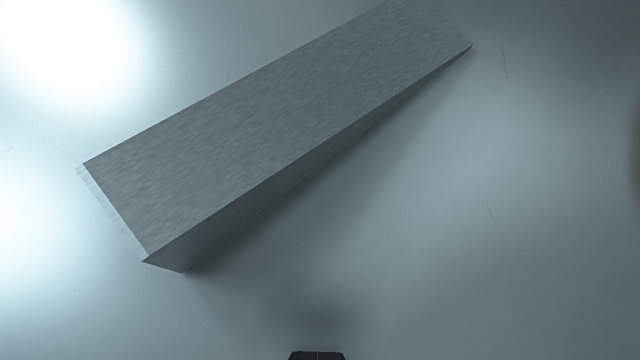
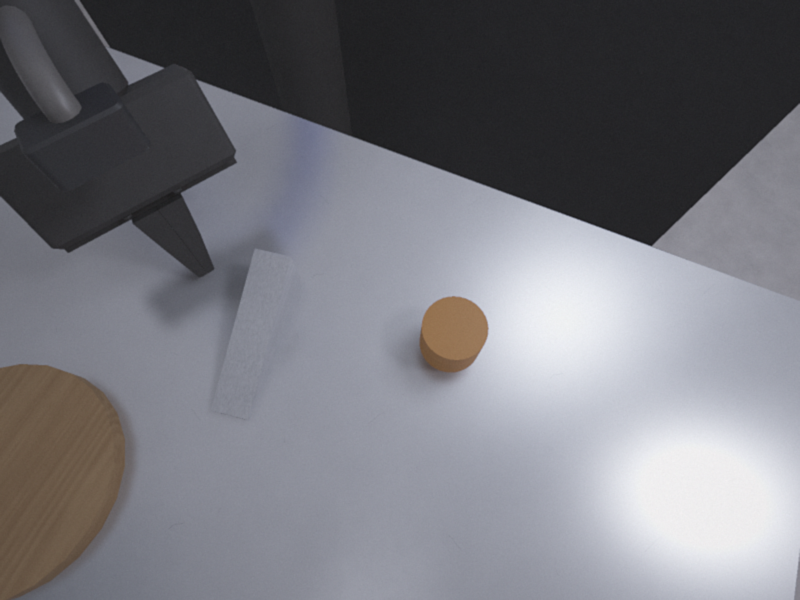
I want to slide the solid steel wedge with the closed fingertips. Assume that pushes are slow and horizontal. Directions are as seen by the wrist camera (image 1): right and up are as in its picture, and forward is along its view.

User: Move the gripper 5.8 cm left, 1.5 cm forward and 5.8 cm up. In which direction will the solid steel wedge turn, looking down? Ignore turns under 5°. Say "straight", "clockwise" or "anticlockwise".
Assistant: clockwise

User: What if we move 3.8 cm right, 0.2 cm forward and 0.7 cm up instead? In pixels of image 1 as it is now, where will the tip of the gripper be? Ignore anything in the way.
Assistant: [463, 328]
